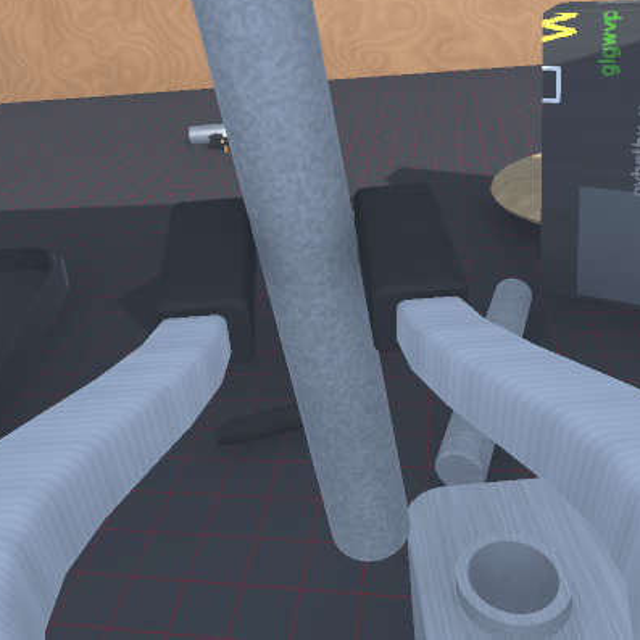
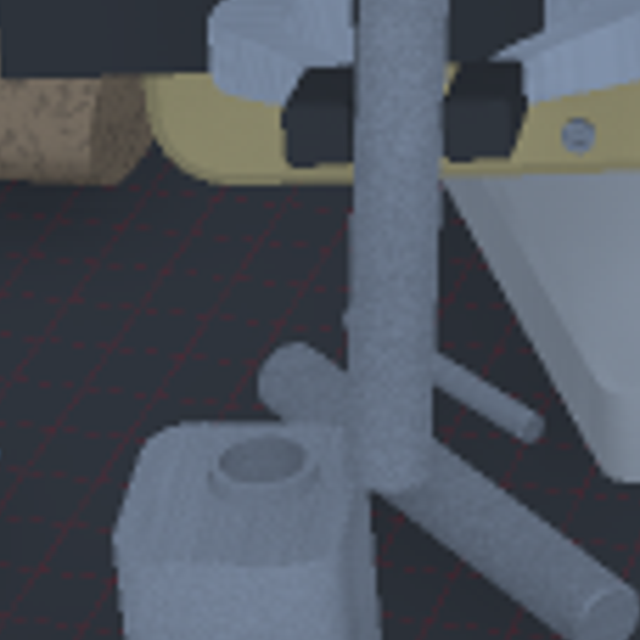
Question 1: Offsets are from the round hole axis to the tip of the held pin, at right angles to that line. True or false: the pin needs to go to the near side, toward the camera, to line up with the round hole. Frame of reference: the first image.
True
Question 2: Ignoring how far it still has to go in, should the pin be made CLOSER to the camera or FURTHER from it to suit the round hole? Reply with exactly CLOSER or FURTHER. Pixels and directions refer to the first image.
CLOSER
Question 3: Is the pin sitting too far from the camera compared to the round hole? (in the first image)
Yes
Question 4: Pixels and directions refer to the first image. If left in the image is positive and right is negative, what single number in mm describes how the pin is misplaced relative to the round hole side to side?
+20 mm
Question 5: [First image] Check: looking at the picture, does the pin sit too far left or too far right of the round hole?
Too far left
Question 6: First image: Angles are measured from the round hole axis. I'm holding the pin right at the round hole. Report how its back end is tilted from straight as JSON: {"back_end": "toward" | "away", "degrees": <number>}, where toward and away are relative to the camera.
{"back_end": "toward", "degrees": 7}
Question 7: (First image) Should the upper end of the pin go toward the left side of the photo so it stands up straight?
No
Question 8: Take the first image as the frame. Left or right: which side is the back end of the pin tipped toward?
Left
